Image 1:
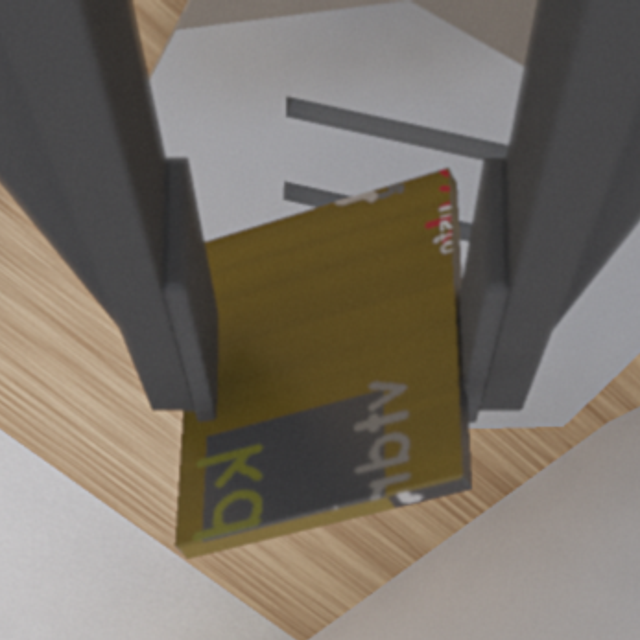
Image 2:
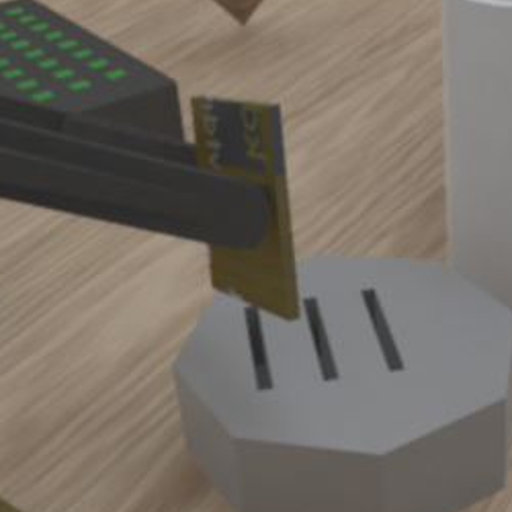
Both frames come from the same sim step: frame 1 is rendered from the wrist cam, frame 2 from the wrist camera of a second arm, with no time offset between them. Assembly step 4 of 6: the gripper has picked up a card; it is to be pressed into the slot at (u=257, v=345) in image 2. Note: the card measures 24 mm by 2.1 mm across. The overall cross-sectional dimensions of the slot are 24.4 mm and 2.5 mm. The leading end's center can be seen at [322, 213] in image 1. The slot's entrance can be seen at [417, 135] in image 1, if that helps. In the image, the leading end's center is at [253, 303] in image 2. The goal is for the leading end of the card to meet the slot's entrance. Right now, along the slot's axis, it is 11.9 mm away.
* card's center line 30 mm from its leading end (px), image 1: [320, 498]
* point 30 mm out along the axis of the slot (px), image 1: [331, 381]
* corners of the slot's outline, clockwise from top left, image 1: [286, 95], [553, 154], [549, 175], [285, 117]
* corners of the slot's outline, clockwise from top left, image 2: [243, 307], [257, 305], [273, 388], [257, 391]
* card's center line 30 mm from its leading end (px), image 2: [233, 113]
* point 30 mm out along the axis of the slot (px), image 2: [237, 184]
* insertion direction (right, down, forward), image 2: [0.11, 0.88, 0.46]
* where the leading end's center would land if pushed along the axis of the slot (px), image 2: [261, 365]
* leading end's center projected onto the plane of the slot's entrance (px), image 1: [357, 122]

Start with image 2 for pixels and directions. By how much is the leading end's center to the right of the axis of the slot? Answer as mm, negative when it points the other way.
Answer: +0.2

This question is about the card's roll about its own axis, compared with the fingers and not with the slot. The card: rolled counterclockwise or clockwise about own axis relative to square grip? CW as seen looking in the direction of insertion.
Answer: counterclockwise

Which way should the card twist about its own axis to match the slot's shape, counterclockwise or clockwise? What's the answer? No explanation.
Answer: clockwise

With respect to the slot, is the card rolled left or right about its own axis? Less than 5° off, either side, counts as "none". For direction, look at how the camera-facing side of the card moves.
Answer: right

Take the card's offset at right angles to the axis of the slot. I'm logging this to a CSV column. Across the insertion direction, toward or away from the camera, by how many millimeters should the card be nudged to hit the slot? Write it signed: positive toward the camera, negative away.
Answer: -5.6

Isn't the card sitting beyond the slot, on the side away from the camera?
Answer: No

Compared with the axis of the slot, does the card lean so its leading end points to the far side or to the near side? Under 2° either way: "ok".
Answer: near side

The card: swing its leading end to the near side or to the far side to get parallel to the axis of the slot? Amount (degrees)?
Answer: far side, 15°
